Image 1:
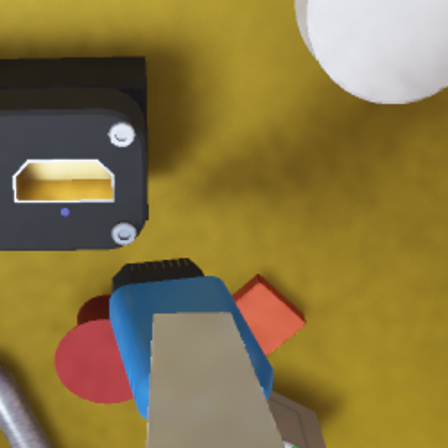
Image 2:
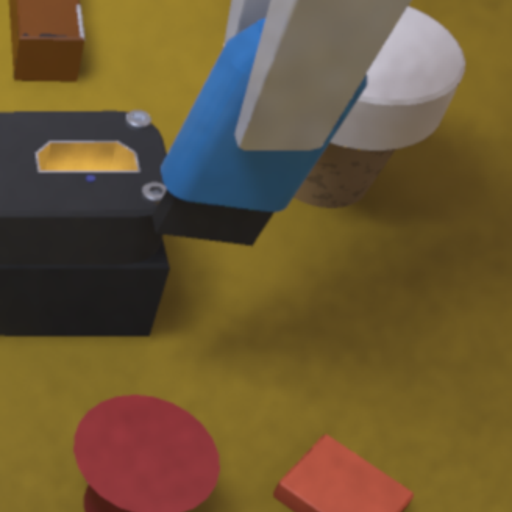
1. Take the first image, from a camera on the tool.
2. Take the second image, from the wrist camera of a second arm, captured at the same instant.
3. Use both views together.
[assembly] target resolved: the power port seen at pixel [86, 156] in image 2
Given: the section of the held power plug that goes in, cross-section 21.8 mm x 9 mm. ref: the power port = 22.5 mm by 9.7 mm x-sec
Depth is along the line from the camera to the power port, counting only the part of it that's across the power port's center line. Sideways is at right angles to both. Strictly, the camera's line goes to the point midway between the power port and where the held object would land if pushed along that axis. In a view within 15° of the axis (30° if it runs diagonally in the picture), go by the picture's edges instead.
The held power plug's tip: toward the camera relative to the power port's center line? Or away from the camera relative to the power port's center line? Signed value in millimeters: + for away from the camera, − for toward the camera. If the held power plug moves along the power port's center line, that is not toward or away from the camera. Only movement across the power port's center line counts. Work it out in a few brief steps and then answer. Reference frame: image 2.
Image 2: tip at [200, 225], power port at [86, 156]
Image 1: tip at [156, 276], power port at [63, 181]
Let g be the gap along the axis, d the offset away from image 2's camera, and s the offset to the right in image 2
s ≈ 28.0 mm
In image 2 it looks -10.7 mm out along the axis: 0.74 g + 0.68 d - 0.04 s = -10.7
In image 1 it looks 18.5 mm out along the axis: 0.4 g - 0.91 d + 0.1 s = 18.5
Solving: g = 2.1 mm, d = -16.3 mm
Final answer: -16.3

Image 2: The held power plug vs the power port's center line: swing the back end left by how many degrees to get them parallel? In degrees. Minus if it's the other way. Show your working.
Tip at [200, 225]
20 mm back along its center line: [238, 161]
If it were straight, that would be at [220, 159]
The difference has a component of 17.6 px right
At about 5.08 px/mm, that's 17.6 / 5.08 = 3.5 mm
Its back end leans asin(3.5 / 20) = 10° that way, so its tip points left
Final answer: 10

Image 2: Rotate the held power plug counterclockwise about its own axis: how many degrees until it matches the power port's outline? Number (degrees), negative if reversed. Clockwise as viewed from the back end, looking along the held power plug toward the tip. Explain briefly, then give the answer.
Across its tip, its midline runs from [152, 219] to [247, 232]
Matched to the power port, that would run from [152, 219] to [247, 231]
So it's rolled about 0°
Final answer: 0

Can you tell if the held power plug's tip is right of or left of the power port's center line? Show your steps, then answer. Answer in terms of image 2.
Tip at [200, 225], power port at [86, 156]
Gap along the axis ≈ 2.1 mm
Pushed straight in, it lands at [198, 232]
Its miss has a component of 127.1 px right
Scale that way ≈ 4.54 px/mm
Offset = 127.1 / 4.54 = 28.0 mm
Final answer: right
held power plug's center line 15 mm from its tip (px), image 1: [170, 308]
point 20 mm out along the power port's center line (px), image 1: [56, 218]
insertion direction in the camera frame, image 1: [-0.03, -0.33, 0.95]
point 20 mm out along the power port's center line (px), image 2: [99, 91]
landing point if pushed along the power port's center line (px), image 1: [156, 272]

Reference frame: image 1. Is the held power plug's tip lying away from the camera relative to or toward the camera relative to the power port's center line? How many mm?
away, 22.9 mm
